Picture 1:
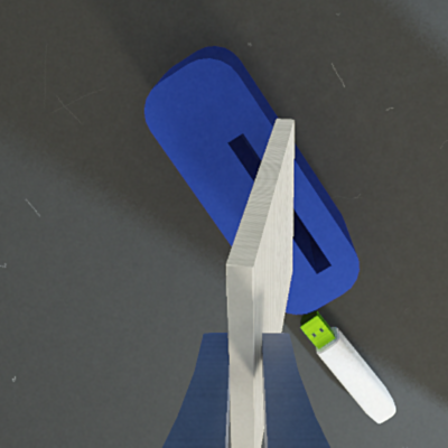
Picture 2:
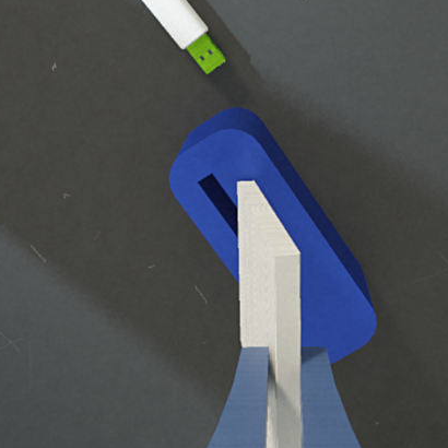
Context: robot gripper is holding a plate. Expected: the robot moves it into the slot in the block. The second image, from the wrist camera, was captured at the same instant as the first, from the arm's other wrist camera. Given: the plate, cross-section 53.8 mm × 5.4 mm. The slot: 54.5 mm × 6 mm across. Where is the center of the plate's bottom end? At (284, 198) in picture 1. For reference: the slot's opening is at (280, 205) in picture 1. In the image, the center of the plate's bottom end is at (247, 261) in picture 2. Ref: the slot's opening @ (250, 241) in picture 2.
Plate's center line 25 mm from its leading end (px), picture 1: (274, 239)
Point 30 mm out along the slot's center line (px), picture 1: (285, 243)
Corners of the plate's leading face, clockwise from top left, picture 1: (276, 118), (294, 119), (292, 270), (276, 269)
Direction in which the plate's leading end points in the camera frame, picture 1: [0.17, -0.35, 0.92]
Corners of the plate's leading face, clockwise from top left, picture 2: (237, 181), (253, 180), (256, 338), (240, 339)
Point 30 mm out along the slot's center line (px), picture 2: (246, 284)
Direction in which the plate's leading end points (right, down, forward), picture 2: [-0.17, -0.11, 0.98]
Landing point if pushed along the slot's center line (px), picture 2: (248, 253)
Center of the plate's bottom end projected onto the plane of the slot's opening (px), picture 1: (284, 192)

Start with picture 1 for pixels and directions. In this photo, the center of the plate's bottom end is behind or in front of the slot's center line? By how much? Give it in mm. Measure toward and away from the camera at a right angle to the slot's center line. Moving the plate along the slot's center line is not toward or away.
In front, 4.4 mm

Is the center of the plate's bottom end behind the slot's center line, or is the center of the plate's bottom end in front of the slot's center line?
In front

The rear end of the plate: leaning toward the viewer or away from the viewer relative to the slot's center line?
Away

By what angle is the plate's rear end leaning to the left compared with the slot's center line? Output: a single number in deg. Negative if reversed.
+10

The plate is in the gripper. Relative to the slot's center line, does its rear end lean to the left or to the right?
Left

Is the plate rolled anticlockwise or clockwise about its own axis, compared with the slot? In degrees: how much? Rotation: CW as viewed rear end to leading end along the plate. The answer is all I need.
Clockwise, 33°

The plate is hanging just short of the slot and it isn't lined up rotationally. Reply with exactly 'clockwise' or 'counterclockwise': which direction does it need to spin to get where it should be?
counterclockwise
